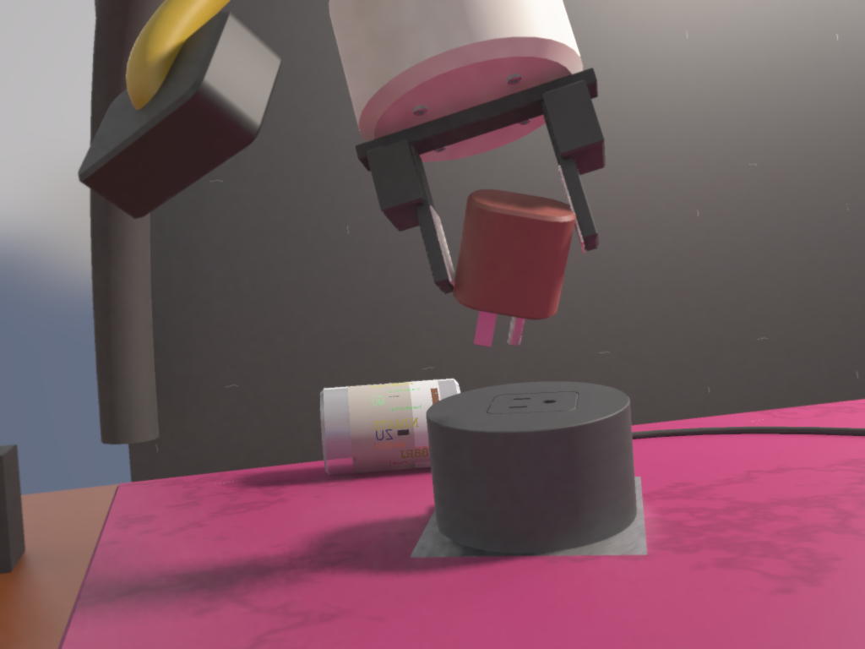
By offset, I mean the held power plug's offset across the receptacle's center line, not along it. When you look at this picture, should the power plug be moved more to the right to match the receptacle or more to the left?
right
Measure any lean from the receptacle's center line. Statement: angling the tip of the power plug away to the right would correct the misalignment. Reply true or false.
true
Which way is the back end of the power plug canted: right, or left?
It's canted right.
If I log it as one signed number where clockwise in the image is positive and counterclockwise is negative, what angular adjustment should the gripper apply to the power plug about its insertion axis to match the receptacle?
4.1°
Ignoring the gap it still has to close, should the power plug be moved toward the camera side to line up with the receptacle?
No
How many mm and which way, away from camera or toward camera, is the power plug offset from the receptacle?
7.3 mm toward the camera.
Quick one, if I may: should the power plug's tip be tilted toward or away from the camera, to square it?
Toward
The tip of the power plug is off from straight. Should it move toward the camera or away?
toward
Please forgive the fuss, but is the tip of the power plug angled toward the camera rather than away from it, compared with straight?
No
